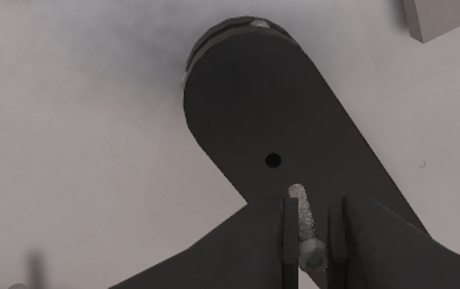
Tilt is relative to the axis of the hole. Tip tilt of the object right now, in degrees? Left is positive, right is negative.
-3°
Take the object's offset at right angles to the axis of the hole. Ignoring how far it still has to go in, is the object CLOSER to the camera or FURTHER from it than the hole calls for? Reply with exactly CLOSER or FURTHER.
CLOSER
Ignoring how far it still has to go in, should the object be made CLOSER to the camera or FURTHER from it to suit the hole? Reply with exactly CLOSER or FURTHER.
FURTHER
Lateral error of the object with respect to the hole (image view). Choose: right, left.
Right
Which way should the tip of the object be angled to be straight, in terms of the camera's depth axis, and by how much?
Away from the camera, 5°
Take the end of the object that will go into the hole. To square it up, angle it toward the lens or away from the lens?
Away from the lens
